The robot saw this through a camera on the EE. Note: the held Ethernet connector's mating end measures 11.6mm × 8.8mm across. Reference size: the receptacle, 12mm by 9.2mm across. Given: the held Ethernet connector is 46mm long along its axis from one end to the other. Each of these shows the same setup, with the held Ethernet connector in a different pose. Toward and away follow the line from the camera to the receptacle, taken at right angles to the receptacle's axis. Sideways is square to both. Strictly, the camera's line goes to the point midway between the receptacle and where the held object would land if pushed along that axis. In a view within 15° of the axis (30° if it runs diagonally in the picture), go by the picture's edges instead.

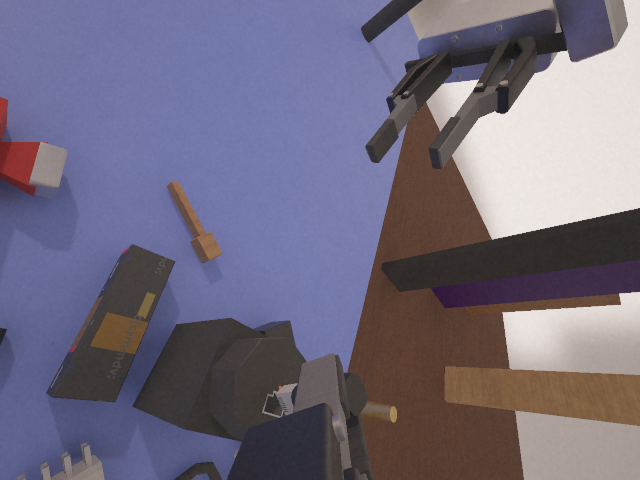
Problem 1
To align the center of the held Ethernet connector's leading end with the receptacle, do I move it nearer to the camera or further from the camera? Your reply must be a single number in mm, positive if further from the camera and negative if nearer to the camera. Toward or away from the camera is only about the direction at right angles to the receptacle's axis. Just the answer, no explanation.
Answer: 2
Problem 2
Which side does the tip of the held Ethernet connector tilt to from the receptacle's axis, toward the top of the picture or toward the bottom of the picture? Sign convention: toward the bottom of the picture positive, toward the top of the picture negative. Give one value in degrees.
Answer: 8.3
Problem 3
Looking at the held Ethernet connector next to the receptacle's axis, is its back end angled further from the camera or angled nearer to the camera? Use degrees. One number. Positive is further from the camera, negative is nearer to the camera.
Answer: -6.3
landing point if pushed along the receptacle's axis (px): (273, 398)

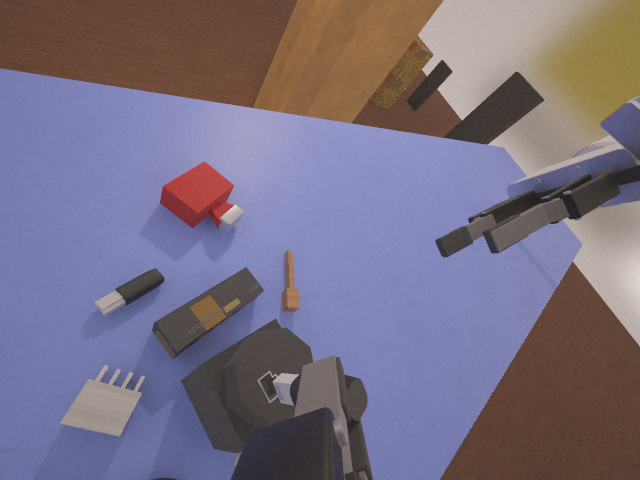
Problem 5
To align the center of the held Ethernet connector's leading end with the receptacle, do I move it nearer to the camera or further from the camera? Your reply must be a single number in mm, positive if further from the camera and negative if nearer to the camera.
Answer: 1
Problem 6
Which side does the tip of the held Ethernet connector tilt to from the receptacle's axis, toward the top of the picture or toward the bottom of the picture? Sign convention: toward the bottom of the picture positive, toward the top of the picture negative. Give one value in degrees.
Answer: -13.8
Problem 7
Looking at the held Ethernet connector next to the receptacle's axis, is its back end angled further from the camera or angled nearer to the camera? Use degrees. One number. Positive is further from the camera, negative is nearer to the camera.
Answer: 14.3
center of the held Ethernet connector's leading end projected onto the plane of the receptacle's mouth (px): (268, 391)

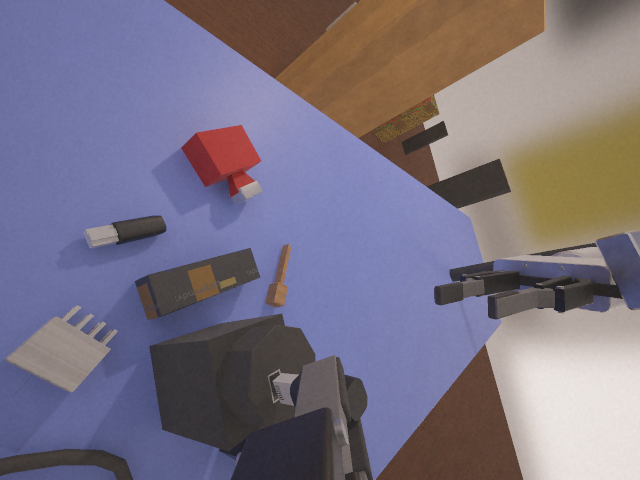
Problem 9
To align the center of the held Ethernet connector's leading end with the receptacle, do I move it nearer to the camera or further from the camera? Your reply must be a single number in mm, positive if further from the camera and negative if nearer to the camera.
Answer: 2
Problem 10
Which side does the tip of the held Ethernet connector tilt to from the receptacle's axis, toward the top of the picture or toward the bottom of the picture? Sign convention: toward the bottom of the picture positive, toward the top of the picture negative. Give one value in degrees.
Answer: -2.4
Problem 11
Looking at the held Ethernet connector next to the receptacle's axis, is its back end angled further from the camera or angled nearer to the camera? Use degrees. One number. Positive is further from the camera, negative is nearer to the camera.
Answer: -1.7
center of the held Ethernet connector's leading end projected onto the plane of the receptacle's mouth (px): (274, 387)

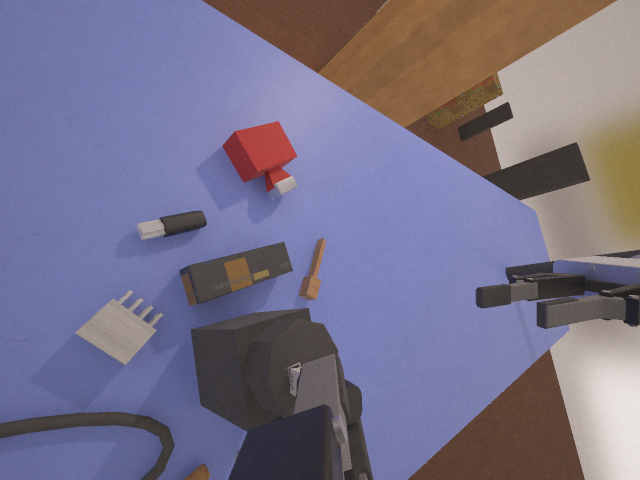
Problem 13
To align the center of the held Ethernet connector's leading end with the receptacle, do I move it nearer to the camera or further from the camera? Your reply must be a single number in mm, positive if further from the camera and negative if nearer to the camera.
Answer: 2
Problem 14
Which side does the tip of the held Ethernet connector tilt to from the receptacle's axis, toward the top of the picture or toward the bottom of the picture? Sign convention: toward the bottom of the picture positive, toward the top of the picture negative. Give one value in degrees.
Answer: -5.5
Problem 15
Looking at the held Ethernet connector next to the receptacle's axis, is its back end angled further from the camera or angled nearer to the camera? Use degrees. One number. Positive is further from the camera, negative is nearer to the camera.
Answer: -9.0
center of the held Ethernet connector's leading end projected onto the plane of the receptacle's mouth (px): (293, 379)

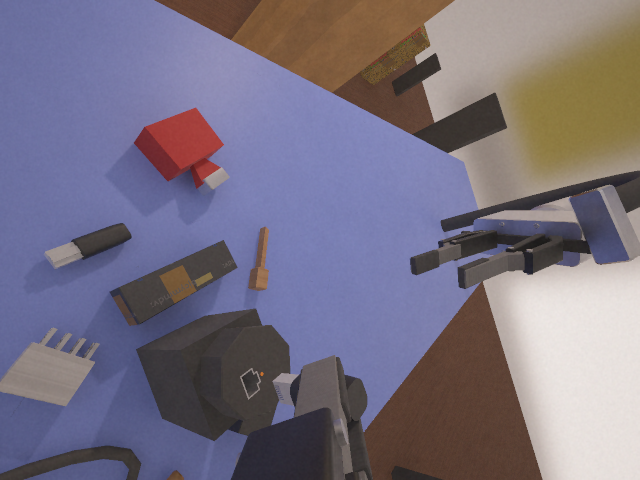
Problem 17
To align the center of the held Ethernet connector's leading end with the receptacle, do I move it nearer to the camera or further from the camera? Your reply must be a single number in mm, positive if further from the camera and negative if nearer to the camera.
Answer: 0
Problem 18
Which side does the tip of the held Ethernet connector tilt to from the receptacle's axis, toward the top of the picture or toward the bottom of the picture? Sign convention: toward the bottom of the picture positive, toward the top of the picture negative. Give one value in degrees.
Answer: 0.0
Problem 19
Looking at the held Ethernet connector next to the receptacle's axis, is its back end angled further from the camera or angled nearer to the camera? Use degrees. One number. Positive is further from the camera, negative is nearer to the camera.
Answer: 0.0
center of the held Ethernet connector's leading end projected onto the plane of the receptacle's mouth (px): (250, 383)

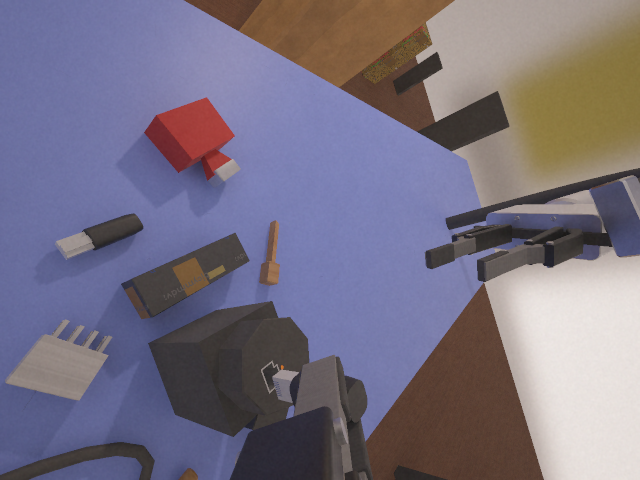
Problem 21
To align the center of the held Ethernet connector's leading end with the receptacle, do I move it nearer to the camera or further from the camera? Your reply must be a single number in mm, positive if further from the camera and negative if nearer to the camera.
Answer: 3
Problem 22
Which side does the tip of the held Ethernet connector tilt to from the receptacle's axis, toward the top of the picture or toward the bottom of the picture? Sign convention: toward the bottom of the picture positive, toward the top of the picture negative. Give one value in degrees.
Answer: -2.6
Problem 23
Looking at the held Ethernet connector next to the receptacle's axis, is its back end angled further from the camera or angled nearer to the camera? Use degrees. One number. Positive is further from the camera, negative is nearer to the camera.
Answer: 1.9
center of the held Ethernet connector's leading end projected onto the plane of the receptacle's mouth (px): (265, 382)

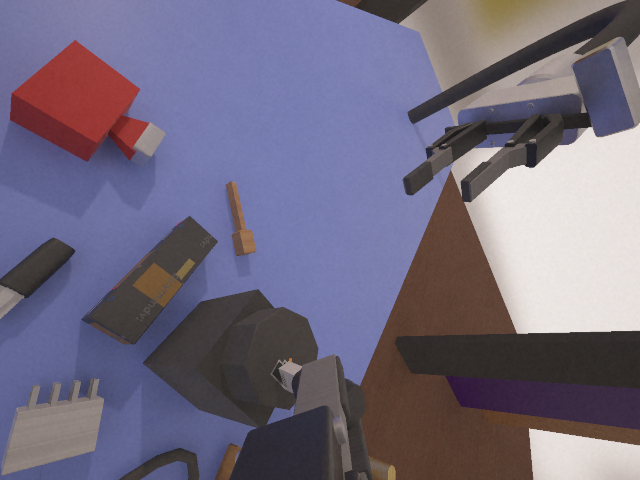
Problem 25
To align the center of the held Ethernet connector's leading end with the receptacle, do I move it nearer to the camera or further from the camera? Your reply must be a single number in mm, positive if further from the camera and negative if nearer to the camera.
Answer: 0
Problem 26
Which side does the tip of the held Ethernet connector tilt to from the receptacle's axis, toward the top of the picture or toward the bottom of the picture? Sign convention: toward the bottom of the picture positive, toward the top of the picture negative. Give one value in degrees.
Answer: -10.5
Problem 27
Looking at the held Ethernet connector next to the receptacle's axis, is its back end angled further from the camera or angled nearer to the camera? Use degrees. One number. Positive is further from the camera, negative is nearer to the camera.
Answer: -4.7
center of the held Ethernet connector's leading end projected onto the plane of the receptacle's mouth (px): (282, 374)

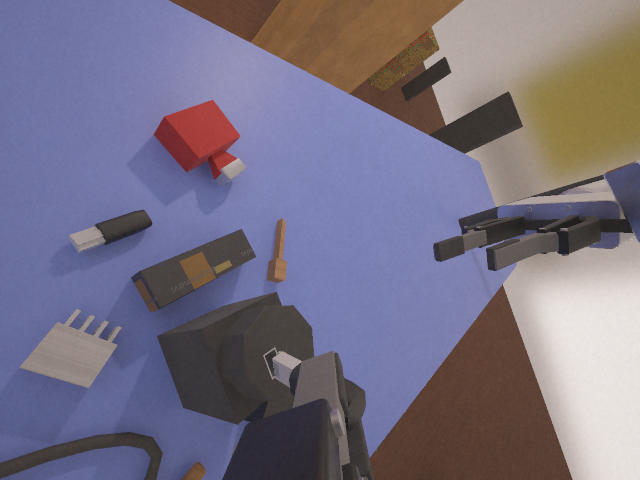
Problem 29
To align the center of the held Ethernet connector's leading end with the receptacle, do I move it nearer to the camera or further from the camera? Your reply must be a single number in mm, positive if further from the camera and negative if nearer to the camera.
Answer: 4
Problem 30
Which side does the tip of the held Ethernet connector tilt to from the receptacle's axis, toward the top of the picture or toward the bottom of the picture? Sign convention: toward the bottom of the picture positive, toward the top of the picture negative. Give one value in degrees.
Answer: -19.3
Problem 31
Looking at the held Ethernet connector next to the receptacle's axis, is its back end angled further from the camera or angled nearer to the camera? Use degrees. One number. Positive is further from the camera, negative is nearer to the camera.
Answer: 10.2
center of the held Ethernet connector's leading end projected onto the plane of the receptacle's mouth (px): (266, 364)
